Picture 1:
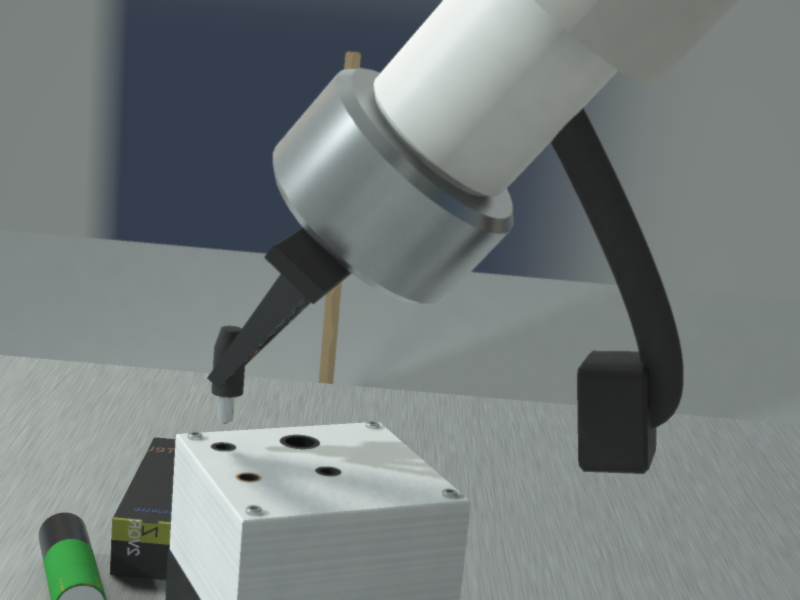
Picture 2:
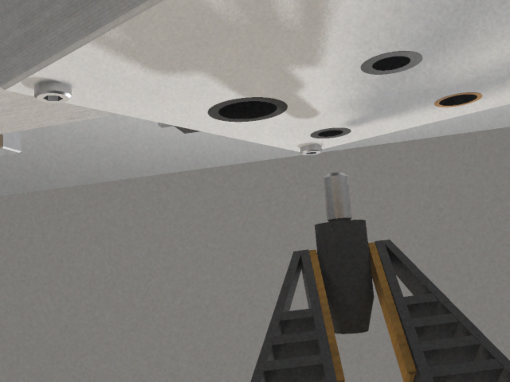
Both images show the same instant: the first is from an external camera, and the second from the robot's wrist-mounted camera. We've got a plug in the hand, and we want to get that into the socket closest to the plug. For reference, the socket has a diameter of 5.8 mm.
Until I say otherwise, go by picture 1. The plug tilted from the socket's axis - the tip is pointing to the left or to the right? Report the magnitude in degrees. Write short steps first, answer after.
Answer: Tip at x=225, y=421
30 mm back along its center line: x=230, y=340
If it were straight, that would be at x=230, y=340
The difference has a component of 0.1 px to the right
At about 2.89 px/mm, that's 0.1 / 2.89 = 0.0 mm
Its tail end leans asin(0.0 / 30) = 0° that way
Answer: 0 degrees
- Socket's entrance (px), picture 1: x=223, y=446
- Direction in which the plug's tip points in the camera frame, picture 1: [-0.09, 0.96, 0.25]
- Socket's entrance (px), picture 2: x=330, y=133
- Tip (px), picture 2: x=334, y=174
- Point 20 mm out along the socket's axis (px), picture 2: x=339, y=220
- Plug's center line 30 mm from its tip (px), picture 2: x=348, y=310
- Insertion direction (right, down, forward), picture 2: [-0.08, -0.99, 0.15]
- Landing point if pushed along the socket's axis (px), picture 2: x=330, y=133
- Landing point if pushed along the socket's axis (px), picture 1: x=223, y=447

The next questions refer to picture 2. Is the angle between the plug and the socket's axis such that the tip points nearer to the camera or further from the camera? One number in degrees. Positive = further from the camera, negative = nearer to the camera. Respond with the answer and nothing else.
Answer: 0
